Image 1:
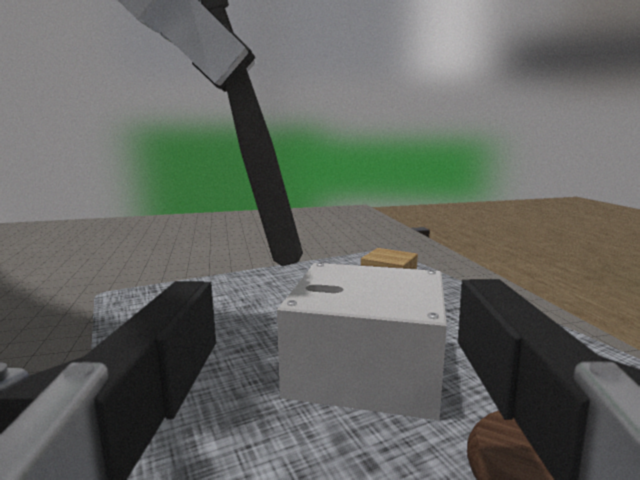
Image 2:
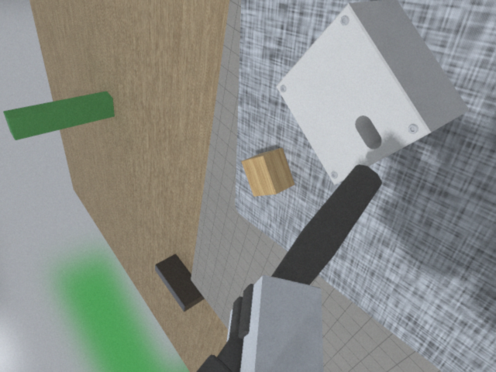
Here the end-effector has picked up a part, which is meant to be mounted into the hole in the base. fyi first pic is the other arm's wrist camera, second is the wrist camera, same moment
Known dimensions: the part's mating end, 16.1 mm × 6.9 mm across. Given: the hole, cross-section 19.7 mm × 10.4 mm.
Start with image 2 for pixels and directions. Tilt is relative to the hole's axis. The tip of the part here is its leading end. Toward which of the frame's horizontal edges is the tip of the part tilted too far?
Toward the top edge

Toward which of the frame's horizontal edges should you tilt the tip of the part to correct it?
Toward the bottom edge

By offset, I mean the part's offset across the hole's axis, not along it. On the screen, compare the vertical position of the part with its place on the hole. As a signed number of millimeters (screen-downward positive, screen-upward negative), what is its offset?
+19 mm

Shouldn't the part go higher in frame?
Yes

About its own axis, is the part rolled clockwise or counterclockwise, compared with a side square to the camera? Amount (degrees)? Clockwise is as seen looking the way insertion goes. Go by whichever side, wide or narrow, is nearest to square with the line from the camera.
Clockwise, 6 deg

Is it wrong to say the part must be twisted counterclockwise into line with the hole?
Yes

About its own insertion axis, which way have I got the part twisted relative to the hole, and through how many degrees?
Counterclockwise, through 16 degrees.

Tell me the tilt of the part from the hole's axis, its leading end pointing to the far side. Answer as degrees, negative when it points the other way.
6
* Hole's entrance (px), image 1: [324, 288]
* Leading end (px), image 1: [290, 263]
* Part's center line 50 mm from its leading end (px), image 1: [263, 169]
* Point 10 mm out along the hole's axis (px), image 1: [324, 270]
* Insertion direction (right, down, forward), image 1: [0.01, 0.96, 0.27]
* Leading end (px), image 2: [370, 172]
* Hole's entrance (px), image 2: [368, 132]
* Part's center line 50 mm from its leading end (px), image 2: [329, 227]
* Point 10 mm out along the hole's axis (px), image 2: [357, 137]
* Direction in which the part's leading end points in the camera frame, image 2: [0.58, -0.49, 0.65]
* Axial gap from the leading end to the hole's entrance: 11 mm
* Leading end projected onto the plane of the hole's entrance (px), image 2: [381, 165]
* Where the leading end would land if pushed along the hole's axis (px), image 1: [290, 283]
